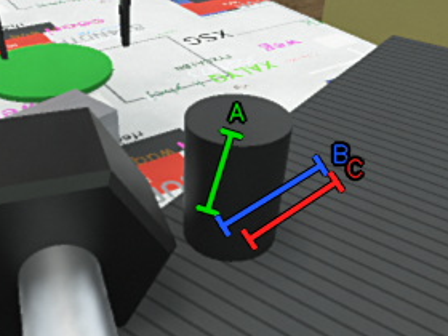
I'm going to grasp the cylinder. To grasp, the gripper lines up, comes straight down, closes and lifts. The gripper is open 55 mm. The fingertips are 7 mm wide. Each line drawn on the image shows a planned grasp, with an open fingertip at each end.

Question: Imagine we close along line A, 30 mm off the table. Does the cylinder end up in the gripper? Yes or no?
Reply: Yes
